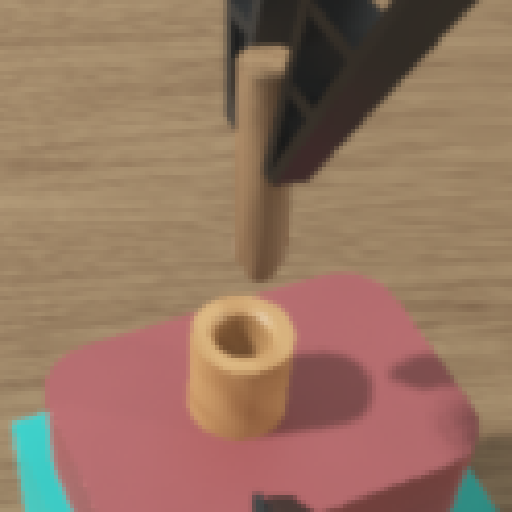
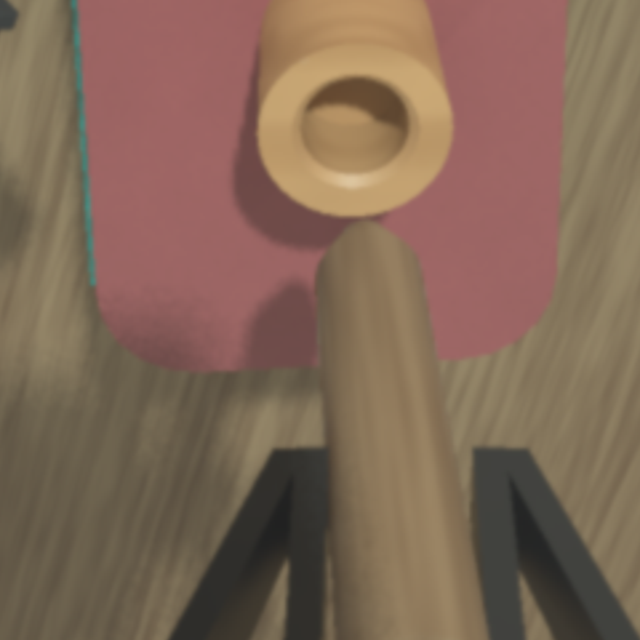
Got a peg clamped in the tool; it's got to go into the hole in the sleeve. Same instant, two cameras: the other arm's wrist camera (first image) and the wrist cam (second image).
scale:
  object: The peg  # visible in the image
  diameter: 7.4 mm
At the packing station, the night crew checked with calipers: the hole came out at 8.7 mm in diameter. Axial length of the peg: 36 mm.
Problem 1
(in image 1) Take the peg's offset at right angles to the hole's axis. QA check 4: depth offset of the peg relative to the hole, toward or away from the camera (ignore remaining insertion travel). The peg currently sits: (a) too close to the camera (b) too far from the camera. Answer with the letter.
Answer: b

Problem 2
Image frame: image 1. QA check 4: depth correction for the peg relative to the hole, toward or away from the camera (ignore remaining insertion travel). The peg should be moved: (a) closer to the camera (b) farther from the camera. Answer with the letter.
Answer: a

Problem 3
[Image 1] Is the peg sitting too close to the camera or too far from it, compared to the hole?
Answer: Too far

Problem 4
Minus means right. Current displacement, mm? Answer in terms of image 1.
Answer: -2 mm

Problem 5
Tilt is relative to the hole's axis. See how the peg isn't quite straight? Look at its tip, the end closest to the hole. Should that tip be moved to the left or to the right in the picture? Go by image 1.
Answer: Left

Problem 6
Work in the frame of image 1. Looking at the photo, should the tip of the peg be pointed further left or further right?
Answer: It should be pointed further left.
